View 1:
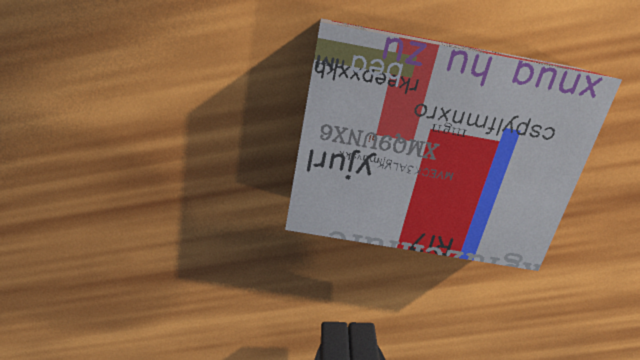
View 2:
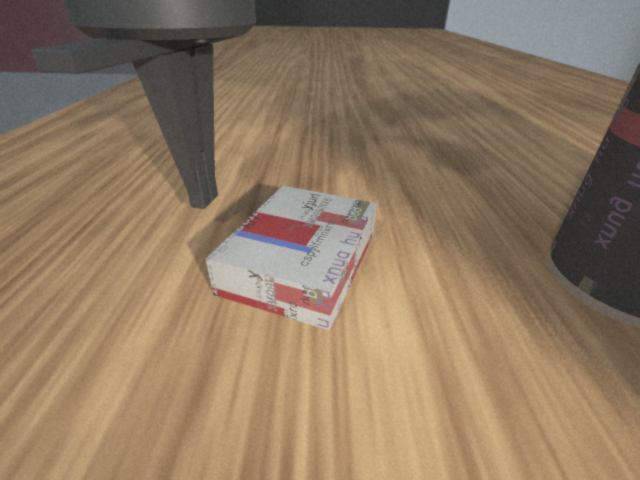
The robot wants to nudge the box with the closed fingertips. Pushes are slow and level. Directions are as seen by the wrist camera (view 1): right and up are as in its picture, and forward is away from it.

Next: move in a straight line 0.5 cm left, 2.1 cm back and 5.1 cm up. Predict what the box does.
It slides, and turns clockwise by about 25° (seen from above).

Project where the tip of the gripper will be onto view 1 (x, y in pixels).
(333, 169)
